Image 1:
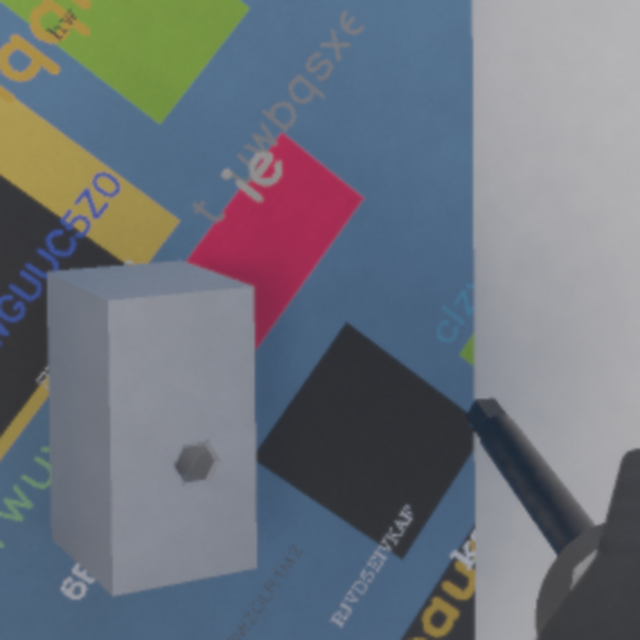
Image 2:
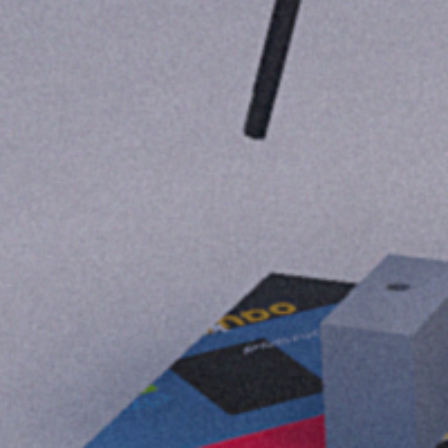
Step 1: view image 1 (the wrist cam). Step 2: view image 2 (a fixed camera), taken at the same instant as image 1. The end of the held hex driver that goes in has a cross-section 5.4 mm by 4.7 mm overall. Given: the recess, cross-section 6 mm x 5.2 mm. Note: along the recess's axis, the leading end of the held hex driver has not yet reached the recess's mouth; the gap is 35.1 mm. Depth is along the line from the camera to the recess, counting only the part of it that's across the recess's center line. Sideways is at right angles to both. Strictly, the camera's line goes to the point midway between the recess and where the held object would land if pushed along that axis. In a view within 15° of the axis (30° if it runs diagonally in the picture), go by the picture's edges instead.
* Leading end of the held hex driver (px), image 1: [484, 414]
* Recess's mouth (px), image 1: [196, 464]
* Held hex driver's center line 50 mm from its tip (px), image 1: [574, 537]
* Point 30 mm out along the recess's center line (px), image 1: [273, 514]
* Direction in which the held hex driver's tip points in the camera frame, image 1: [-0.31, -0.09, 0.95]
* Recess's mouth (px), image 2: [399, 285]
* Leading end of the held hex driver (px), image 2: [253, 135]
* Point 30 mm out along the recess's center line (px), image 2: [395, 156]
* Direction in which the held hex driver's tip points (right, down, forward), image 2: [-0.31, 0.79, 0.53]
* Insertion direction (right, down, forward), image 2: [-0.02, 0.85, 0.52]
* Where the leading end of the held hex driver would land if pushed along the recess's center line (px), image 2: [263, 287]
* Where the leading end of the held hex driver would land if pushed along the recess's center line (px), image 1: [375, 370]
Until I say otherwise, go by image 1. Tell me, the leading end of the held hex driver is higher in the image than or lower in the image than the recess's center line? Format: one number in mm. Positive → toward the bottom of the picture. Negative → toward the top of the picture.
-23.9
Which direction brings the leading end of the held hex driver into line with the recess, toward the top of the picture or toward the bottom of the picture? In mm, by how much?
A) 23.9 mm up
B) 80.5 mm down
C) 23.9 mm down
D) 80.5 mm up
C
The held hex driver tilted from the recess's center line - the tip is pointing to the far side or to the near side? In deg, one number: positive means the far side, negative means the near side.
13
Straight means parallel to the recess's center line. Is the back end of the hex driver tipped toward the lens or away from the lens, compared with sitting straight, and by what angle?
Toward the lens, 13°
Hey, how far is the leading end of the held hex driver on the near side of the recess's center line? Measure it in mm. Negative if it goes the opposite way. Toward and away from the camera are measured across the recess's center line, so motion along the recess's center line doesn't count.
-18.6
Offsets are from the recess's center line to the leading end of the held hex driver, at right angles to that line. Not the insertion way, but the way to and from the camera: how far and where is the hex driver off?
18.6 mm too far from the camera
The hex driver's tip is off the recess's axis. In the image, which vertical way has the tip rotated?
Up
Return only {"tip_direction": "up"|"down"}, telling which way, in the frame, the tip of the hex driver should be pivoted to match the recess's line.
{"tip_direction": "down"}
